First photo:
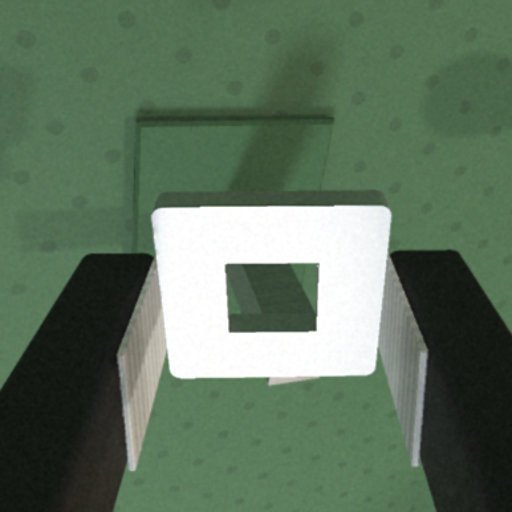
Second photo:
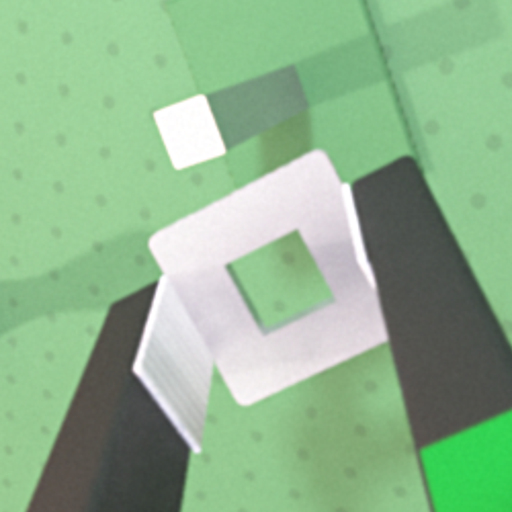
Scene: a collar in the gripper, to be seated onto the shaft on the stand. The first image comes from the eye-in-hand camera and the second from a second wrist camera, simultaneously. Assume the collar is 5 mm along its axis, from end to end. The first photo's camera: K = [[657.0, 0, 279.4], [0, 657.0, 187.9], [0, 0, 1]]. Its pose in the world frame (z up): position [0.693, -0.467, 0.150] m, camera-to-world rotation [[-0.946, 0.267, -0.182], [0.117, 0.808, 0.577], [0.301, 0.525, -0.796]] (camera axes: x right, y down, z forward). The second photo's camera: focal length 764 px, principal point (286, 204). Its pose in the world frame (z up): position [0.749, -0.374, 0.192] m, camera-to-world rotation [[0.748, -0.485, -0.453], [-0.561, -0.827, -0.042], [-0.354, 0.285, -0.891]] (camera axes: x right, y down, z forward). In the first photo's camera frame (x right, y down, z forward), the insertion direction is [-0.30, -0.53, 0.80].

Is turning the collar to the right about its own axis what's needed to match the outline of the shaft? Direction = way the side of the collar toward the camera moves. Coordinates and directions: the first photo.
yes
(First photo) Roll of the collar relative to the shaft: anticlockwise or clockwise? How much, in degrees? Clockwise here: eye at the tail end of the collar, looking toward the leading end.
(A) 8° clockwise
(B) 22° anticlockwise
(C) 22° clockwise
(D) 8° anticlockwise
D
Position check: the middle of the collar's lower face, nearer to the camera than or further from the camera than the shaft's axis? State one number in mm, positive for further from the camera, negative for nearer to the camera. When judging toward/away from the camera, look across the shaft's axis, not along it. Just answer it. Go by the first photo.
-32.7
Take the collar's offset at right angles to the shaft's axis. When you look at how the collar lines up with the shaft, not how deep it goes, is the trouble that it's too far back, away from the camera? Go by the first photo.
No
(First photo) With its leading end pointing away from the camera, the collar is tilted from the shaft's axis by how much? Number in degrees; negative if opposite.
7
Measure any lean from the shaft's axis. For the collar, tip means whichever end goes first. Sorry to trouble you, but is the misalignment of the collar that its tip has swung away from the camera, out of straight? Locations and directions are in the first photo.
Yes
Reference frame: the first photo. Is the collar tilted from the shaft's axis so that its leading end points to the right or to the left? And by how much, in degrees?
15° right
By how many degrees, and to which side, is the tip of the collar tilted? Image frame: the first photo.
15° to the right
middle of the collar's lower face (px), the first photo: (272, 279)
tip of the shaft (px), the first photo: (298, 362)
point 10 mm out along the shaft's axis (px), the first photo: (314, 399)
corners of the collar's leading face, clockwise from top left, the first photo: (155, 190), (387, 188), (370, 354), (175, 356)
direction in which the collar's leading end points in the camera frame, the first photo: [-0.02, -0.53, 0.85]
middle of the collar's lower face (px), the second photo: (282, 275)
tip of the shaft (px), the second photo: (189, 132)
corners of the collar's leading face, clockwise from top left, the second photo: (153, 234), (323, 145), (414, 317), (244, 396)
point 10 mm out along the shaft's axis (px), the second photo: (164, 143)
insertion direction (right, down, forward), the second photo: [0.35, -0.29, 0.89]
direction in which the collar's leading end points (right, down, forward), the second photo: [0.10, -0.19, 0.98]
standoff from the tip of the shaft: 8.3 mm
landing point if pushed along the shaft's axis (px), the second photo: (297, 260)
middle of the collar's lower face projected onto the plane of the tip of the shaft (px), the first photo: (258, 250)
